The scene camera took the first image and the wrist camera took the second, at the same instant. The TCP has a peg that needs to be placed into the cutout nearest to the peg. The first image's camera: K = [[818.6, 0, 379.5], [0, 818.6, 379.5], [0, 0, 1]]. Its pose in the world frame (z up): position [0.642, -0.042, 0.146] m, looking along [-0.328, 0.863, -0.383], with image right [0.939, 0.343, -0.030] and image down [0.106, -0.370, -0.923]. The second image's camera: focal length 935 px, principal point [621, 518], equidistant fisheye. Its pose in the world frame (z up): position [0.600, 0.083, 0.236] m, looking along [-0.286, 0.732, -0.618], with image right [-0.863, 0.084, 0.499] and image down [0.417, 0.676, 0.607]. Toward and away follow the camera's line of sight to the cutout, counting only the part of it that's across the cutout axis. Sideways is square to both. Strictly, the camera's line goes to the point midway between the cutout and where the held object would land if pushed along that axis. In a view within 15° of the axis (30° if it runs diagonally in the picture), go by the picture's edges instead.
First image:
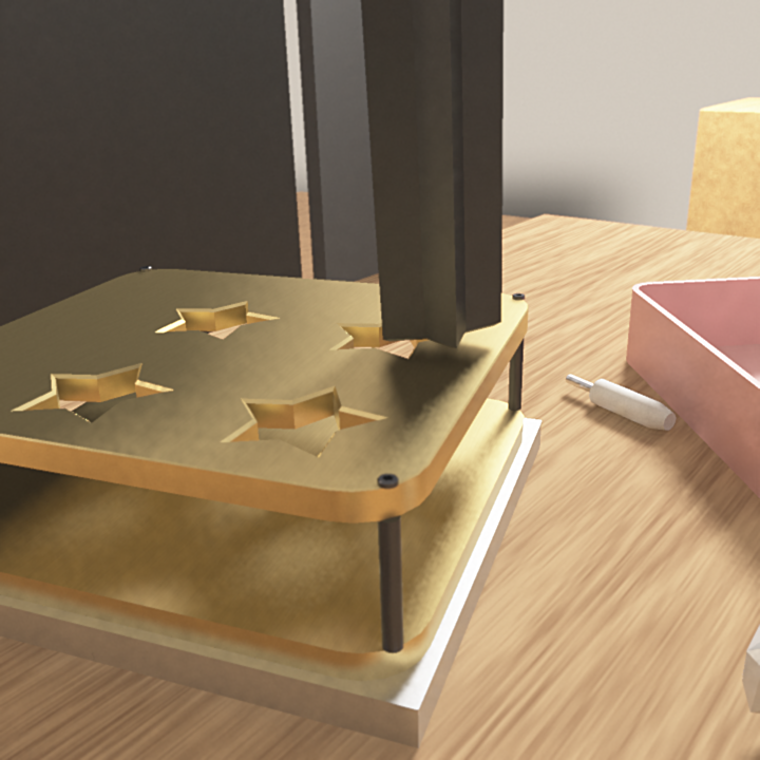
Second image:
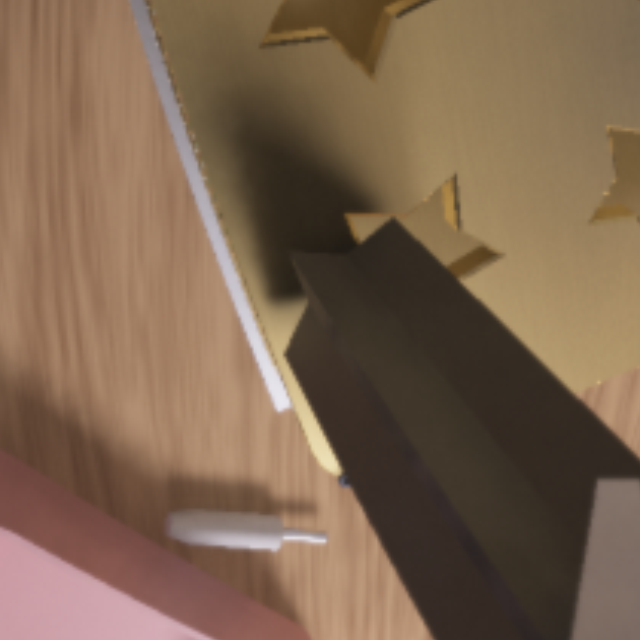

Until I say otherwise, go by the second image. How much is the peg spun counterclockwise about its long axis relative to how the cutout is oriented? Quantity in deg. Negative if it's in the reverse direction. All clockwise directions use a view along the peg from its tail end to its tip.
-3

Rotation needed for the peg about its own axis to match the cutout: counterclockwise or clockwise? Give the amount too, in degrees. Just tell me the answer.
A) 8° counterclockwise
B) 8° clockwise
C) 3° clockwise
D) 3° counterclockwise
D

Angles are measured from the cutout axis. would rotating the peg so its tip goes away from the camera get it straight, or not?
no

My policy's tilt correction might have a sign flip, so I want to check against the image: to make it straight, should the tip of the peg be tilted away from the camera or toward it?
The tip should be tilted toward the camera.
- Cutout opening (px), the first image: [388, 335]
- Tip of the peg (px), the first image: [437, 327]
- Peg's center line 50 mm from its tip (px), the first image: [432, 160]
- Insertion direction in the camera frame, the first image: [0.03, 0.92, 0.38]
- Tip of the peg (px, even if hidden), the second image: [355, 297]
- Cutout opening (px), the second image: [418, 261]
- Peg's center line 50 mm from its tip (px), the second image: [436, 406]
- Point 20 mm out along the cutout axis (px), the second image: [451, 301]
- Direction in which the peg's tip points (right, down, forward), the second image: [-0.50, -0.55, 0.67]
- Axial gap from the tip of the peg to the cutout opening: 3.9 mm
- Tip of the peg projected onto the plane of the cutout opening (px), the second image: [350, 289]
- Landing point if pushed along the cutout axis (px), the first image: [437, 339]

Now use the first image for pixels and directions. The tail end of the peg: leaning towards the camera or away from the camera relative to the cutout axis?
Towards

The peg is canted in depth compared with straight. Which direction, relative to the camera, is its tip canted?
Away from the camera
